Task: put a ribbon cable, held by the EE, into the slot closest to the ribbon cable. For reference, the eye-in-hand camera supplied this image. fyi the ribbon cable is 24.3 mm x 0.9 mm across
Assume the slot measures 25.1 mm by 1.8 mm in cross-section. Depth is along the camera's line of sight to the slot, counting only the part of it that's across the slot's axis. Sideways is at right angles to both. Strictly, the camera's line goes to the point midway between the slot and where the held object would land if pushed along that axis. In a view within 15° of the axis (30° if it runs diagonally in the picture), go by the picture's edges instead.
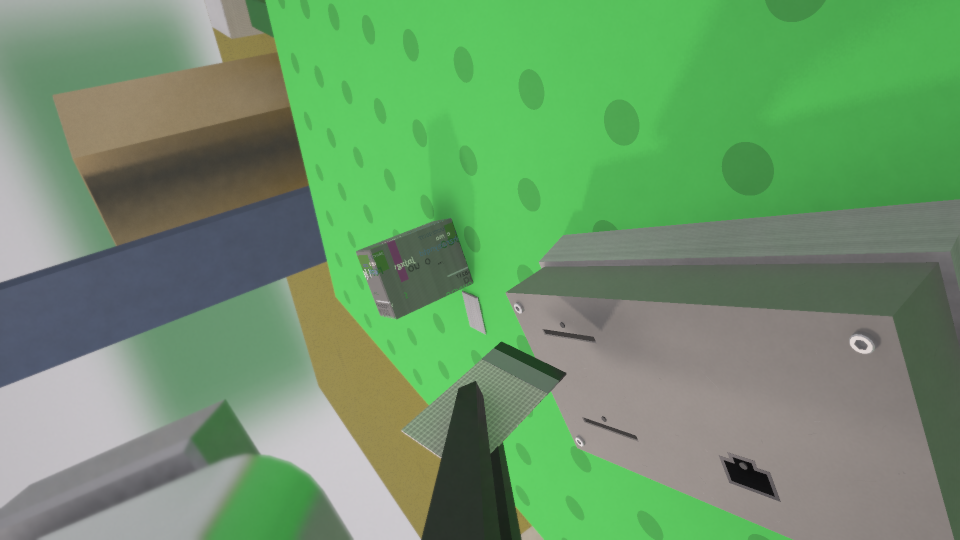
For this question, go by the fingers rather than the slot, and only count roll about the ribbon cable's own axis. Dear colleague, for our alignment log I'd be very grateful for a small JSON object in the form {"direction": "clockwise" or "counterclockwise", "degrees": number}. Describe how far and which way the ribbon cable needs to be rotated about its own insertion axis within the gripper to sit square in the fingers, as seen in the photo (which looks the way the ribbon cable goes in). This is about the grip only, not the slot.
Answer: {"direction": "counterclockwise", "degrees": 27}
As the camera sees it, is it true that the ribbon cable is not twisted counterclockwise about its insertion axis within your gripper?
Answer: Yes
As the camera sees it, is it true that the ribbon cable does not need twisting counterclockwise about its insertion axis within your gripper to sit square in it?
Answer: No
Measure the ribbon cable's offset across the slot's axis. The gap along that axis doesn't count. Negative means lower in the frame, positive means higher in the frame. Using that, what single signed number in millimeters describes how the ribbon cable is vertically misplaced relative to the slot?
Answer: +1 mm
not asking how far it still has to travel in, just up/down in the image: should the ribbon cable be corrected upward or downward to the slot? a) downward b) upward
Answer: a
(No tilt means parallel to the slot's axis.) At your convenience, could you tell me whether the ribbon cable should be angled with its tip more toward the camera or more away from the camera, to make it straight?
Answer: Toward
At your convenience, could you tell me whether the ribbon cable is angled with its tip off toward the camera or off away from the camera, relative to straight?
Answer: Away
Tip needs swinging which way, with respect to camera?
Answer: Toward the camera.
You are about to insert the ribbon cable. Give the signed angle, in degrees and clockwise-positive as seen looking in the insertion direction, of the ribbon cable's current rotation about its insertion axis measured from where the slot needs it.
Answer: +27°
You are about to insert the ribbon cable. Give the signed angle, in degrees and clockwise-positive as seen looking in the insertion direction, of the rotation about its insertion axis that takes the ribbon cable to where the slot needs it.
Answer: -27°
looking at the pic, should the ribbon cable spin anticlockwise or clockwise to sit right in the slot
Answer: anticlockwise
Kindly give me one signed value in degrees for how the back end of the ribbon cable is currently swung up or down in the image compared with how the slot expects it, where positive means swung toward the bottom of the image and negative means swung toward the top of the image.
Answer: +5°
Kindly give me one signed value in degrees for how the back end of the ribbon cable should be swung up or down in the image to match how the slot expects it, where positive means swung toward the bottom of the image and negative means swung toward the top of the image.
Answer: -5°
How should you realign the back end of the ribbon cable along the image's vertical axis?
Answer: Tilt it up
